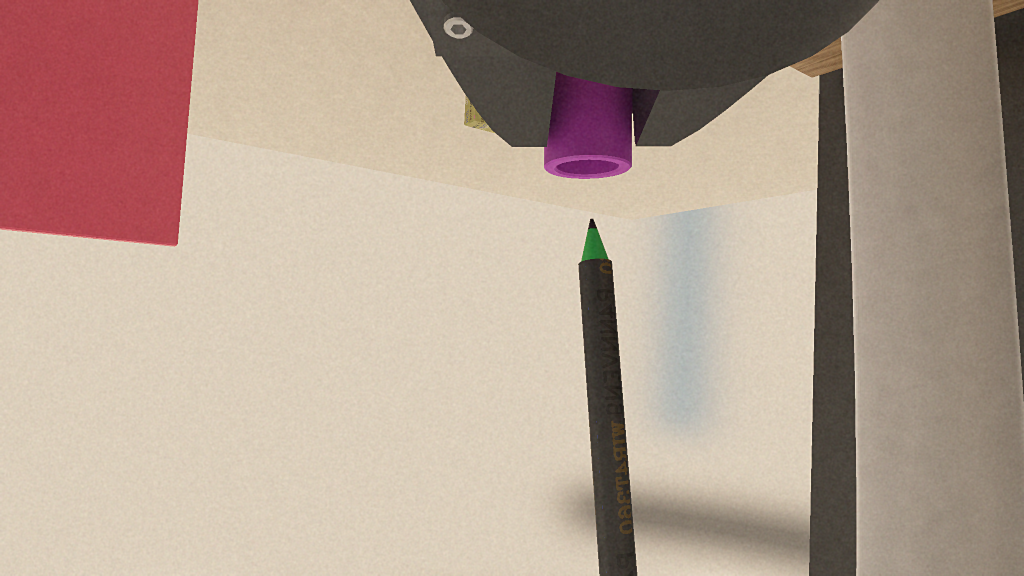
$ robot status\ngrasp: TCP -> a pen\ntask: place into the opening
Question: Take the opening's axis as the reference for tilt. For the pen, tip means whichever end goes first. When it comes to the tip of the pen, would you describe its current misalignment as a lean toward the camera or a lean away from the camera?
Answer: Away

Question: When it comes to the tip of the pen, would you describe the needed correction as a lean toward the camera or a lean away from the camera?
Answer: Toward

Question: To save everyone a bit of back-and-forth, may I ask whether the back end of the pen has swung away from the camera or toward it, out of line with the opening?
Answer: Toward

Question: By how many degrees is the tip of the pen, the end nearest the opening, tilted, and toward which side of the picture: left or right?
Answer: 4° to the left

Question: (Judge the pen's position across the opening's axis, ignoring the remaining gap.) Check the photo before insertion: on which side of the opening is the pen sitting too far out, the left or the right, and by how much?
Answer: The right, 1.1 mm

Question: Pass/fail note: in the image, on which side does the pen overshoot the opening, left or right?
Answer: Right

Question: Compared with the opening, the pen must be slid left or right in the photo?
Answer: Left

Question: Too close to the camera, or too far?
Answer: Too far.
